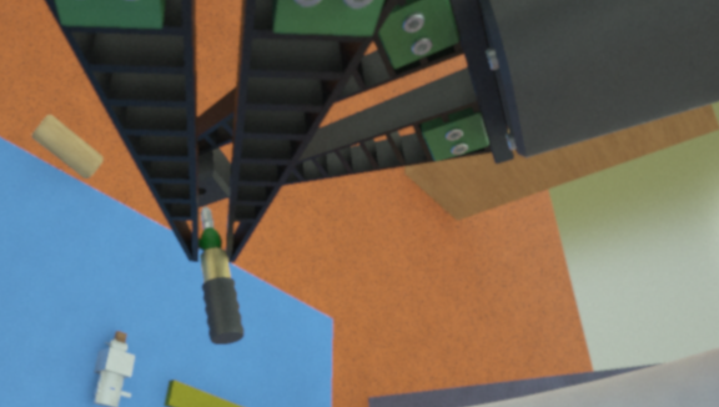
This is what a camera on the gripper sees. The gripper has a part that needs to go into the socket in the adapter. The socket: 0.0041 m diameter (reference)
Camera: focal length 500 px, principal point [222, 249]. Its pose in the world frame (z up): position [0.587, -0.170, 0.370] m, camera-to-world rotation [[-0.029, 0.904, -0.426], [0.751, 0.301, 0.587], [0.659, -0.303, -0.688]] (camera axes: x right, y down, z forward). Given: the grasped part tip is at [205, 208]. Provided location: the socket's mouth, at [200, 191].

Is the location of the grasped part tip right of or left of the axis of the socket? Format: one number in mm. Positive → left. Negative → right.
-1
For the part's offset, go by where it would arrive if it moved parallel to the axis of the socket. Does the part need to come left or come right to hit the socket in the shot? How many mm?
Left, 1 mm
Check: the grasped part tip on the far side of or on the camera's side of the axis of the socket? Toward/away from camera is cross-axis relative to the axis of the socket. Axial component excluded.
Camera's side
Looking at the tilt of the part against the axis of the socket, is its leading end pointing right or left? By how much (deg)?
5.7° left
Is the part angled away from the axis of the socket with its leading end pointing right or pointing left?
Left
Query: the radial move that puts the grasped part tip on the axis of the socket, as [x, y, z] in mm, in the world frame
[0.7, 3.2, -5.7]
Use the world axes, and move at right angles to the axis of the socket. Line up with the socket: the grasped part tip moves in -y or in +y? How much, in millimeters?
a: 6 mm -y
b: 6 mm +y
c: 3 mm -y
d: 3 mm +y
d
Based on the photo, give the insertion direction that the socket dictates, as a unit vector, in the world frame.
[-0.99, 0.00, -0.13]
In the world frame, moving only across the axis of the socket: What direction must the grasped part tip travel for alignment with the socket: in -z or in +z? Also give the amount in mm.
6 mm -z
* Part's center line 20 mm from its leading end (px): [213, 259]
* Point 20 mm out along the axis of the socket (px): [202, 238]
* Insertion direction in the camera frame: [-0.06, -0.86, 0.51]
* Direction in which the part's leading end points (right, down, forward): [-0.15, -0.85, 0.50]
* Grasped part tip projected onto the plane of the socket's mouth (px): [203, 180]
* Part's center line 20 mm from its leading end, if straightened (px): [207, 260]
